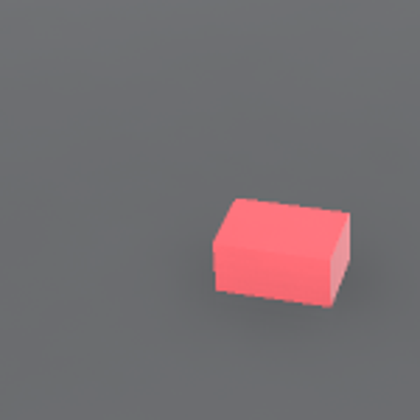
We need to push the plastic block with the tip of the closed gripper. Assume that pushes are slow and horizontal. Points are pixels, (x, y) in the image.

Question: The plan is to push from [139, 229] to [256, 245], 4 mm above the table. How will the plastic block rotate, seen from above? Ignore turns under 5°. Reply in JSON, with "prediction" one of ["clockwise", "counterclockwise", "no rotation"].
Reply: {"prediction": "clockwise"}
